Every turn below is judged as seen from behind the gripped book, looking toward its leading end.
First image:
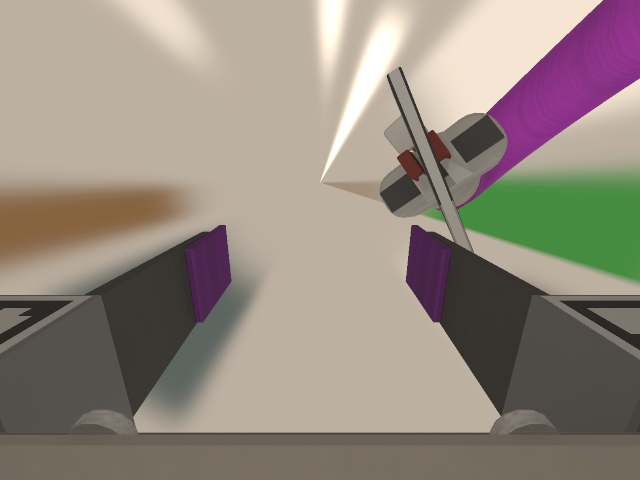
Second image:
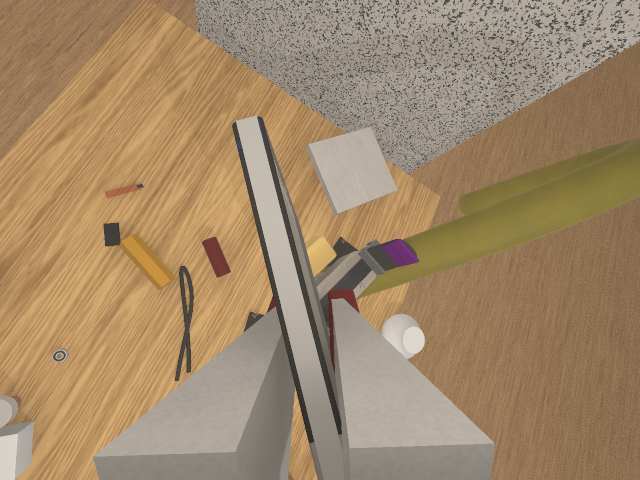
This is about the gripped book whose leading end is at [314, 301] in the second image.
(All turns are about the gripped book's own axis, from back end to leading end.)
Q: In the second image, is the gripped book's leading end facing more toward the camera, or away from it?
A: Away

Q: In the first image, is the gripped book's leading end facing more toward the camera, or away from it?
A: Toward

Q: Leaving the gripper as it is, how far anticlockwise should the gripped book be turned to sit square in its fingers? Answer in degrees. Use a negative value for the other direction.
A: -12.8
